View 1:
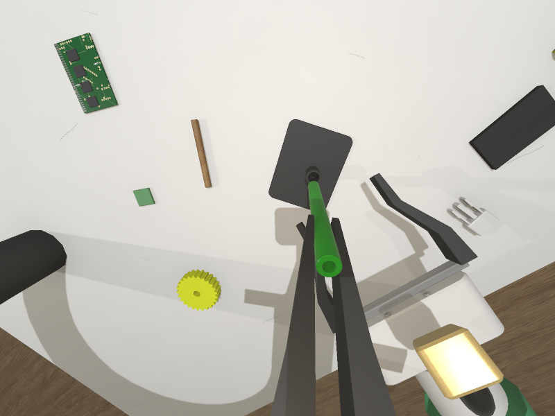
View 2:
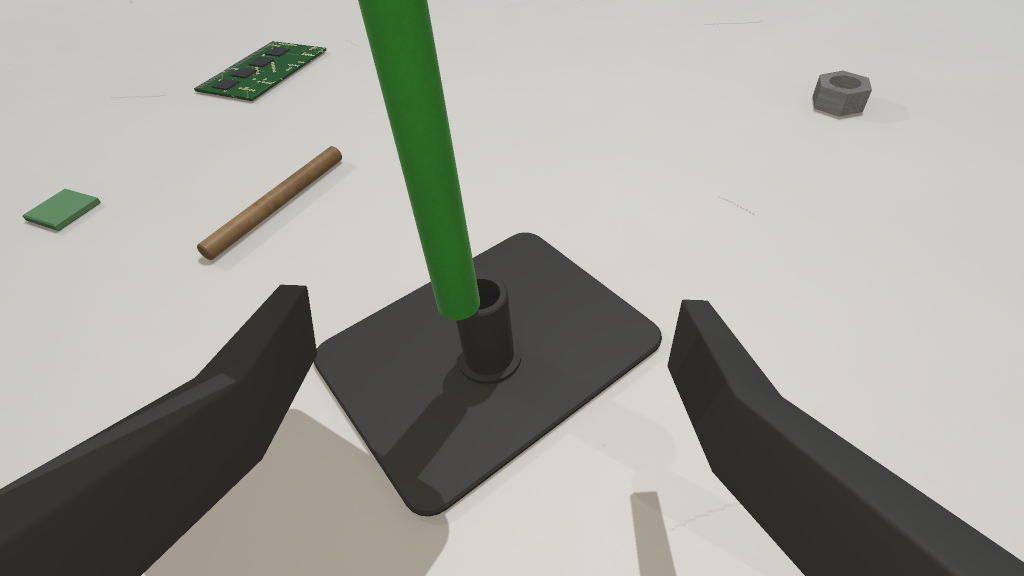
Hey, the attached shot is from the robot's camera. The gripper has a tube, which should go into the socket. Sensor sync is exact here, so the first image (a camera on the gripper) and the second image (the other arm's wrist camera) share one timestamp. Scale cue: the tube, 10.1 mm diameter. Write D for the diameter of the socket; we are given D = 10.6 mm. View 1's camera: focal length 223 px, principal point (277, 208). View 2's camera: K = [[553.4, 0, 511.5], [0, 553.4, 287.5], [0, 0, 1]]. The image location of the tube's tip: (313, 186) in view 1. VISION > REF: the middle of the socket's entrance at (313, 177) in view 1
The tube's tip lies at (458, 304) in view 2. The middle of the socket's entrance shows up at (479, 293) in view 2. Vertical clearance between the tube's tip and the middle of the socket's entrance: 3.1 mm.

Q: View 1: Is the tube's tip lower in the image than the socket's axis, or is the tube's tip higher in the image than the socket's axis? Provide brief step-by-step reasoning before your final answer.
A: Leading end at (313, 186), socket at (313, 177)
Gap along the axis ≈ 3.1 mm
Pushed straight in, it lands at (313, 185)
Its miss has a component of 7.8 px toward the bottom of the picture
Scale that way ≈ 1.05 px/mm
Offset = 7.8 / 1.05 = 7.4 mm
Answer: lower
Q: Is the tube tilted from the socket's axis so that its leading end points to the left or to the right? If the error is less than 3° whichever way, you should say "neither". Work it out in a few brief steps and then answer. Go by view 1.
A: Leading end at (313, 186)
50 mm back along its center line: (316, 202)
If it were straight, that would be at (317, 202)
The difference has a component of 0.6 px to the left
At about 1.41 px/mm, that's 0.6 / 1.41 = 0.4 mm
Its tail end leans asin(0.4 / 50) = 0° that way
Answer: neither
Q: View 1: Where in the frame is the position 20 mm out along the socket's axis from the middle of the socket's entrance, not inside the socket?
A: (315, 182)
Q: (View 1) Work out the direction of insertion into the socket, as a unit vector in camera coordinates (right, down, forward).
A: [0.10, -0.33, 0.94]
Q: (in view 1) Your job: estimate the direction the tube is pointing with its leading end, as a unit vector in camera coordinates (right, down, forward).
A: [0.10, -0.33, 0.94]
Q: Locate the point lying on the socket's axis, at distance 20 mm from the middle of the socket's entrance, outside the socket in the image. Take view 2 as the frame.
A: (469, 232)
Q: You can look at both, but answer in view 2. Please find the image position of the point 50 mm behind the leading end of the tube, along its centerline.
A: (416, 109)
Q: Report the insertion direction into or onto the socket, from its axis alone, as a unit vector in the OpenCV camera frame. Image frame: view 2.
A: [0.07, 0.70, 0.72]
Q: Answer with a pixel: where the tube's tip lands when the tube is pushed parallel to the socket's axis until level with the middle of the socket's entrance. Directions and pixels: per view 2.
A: (460, 312)
